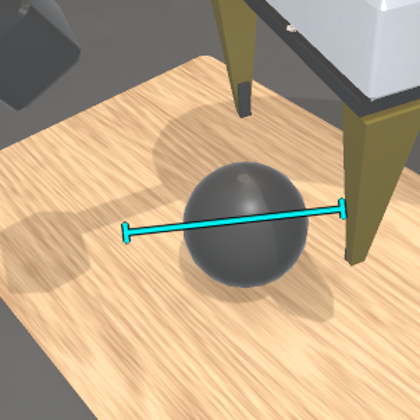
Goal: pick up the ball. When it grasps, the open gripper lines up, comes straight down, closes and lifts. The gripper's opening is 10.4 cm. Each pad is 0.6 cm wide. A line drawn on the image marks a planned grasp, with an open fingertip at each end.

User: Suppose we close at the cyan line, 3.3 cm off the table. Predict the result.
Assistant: It's held firmly, and lifts cleanly.
